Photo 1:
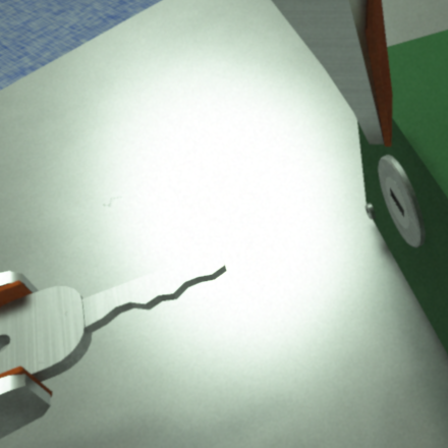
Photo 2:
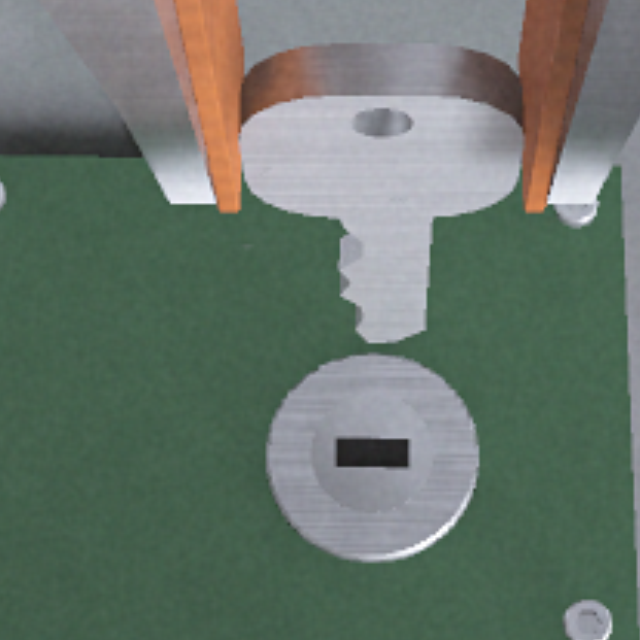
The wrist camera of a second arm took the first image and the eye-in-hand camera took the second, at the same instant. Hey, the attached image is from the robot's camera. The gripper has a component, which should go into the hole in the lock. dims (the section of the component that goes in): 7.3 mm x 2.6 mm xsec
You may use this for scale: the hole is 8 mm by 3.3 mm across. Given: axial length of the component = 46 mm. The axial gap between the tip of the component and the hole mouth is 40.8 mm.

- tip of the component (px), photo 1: (224, 263)
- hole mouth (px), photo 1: (397, 202)
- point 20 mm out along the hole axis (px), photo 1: (318, 233)
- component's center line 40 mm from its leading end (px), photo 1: (16, 343)
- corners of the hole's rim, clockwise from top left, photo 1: (390, 187), (404, 210), (404, 218), (390, 195)
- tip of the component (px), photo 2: (380, 328)
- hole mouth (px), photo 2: (372, 452)
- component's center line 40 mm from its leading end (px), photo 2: (381, 113)
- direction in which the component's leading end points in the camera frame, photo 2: [-0.01, 0.38, 0.92]
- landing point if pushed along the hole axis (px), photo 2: (381, 458)
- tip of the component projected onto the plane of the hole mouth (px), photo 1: (395, 198)

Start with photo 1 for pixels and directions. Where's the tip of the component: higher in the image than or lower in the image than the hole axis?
higher

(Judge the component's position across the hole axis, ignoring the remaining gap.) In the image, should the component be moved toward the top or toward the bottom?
Bottom

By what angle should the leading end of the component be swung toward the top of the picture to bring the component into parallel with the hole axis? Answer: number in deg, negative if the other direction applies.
0

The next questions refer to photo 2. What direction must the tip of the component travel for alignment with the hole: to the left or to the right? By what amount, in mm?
left, 1 mm

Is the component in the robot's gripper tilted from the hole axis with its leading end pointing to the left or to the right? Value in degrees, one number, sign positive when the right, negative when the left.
0
